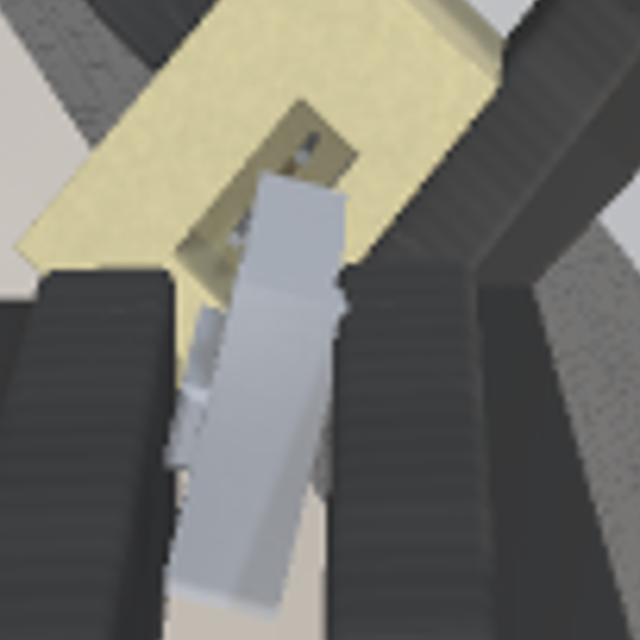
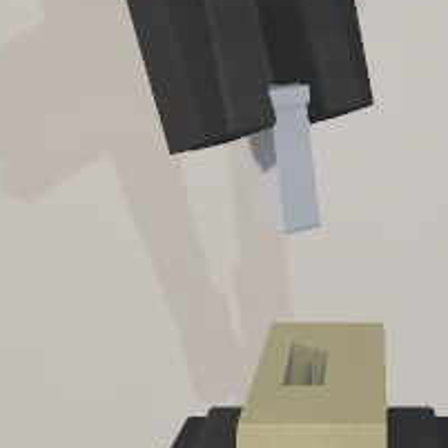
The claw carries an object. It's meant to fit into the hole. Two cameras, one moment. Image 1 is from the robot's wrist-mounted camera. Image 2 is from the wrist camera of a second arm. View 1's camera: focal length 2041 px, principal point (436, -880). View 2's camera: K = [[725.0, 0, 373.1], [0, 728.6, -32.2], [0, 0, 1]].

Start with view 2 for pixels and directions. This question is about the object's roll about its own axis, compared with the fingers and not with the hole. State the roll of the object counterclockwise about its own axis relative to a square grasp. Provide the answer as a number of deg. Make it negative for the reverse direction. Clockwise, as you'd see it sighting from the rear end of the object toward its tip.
-14.6

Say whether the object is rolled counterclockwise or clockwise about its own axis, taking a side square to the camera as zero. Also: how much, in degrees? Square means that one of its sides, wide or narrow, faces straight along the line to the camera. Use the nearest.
18.7° counterclockwise

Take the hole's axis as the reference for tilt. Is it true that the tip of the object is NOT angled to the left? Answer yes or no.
yes

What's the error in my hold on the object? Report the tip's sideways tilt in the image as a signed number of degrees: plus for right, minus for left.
7.3°

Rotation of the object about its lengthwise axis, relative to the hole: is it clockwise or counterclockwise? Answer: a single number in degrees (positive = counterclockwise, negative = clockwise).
27.2

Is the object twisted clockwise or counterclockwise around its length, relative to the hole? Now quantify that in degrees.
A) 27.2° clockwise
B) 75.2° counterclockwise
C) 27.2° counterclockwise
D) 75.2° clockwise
C

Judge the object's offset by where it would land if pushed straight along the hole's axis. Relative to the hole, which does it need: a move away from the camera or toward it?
away

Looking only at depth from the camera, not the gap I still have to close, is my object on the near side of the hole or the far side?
It's on the near side.
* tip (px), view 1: (277, 293)
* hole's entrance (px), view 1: (265, 204)
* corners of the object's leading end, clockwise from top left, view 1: (261, 169), (347, 191), (293, 420), (206, 397)
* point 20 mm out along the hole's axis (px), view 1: (209, 302)
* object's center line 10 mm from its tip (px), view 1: (265, 381)
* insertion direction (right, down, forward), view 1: [0.06, 0.27, 0.96]
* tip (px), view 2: (286, 223)
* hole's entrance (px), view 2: (307, 362)
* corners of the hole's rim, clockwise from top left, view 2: (292, 341), (329, 341), (323, 385), (281, 385)
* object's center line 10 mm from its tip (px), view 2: (277, 140)
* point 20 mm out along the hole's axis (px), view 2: (308, 197)
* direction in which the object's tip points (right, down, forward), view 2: [0.13, 0.99, -0.09]
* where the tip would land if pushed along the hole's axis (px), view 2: (285, 369)
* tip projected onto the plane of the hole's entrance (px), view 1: (316, 209)

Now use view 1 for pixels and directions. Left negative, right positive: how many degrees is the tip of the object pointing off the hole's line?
-4.5°

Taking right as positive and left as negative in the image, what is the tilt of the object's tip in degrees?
-4.5°
